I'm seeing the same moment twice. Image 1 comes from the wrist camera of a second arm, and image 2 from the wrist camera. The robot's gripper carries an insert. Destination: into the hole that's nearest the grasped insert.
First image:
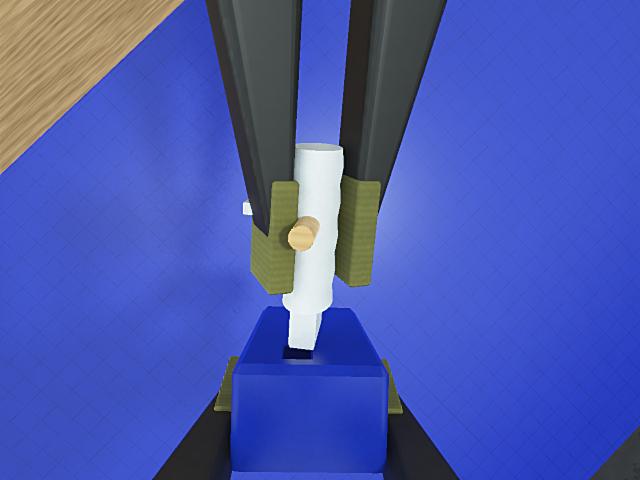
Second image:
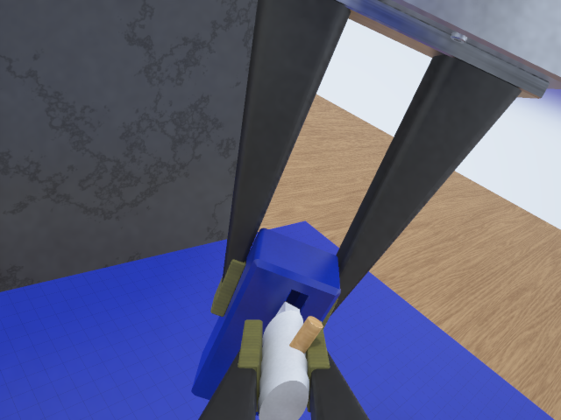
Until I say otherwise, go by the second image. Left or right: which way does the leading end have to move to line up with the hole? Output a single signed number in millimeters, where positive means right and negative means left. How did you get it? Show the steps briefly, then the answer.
Leading end at (282, 318), hole at (292, 306)
Gap along the axis ≈ 2.2 mm
Pushed straight in, it lands at (283, 313)
Its miss has a component of 9.0 px left
Scale that way ≈ 2.9 px/mm
Offset = 9.0 / 2.9 = 3.1 mm
=> 3.1

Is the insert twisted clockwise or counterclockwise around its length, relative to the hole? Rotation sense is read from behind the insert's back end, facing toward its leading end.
Clockwise

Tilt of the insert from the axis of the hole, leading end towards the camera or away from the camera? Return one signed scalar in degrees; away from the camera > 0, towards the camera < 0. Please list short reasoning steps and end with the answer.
Leading end at (282, 318)
30 mm back along its center line: (283, 372)
If it were straight, that would be at (276, 392)
The difference has a component of 18.2 px towards the camera
At about 2.42 px/mm, that's 18.2 / 2.42 = 7.5 mm
Its back end leans asin(7.5 / 30) = 14° that way, so its leading end points away from the camera
=> 14

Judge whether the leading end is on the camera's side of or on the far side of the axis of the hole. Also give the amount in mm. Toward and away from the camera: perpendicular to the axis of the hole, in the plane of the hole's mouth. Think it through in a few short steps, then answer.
The second image: leading end at (282, 318), hole at (292, 306)
The first image: leading end at (305, 336), hole at (297, 350)
Let g be the gap along the axis, d the offset away from the second image's camera, and s the offset to the right in the second image
s ≈ -3.1 mm
In the second image it looks 4.0 mm out along the axis: 0.67 g + 0.75 d + 0.01 s = 4.0
In the first image it looks 3.2 mm out along the axis: 0.97 g + 0.23 d - 0.08 s = 3.2
Solving: g = 2.2 mm, d = 3.4 mm
=> Far side, 3.4 mm

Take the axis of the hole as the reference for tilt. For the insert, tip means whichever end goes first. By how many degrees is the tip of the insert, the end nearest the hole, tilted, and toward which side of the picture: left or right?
3° to the left

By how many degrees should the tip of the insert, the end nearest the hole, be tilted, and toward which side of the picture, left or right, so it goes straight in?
3° to the right

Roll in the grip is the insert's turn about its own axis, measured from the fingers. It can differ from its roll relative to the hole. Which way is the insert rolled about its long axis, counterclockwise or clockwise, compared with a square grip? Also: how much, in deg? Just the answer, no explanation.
Clockwise, 30 degrees
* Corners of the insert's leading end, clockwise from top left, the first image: (298, 325), (319, 327), (312, 350), (289, 347)
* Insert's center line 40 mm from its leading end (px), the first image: (316, 164)
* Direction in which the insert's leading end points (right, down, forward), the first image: [-0.07, 0.96, 0.28]
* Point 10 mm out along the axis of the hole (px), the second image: (291, 328)
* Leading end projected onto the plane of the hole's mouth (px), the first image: (305, 346)
